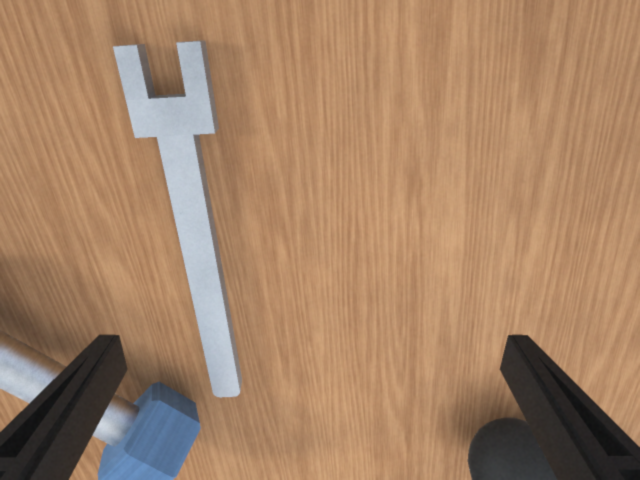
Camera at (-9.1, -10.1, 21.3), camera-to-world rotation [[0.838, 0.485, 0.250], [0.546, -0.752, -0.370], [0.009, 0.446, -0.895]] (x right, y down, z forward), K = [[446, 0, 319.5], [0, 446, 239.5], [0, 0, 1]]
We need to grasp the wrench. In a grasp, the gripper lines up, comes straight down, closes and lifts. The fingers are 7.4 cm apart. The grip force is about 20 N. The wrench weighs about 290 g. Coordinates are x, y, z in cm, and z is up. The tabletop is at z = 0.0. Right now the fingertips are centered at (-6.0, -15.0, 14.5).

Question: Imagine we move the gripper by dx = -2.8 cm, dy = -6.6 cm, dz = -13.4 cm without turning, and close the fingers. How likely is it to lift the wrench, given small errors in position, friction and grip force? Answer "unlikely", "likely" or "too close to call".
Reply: too close to call
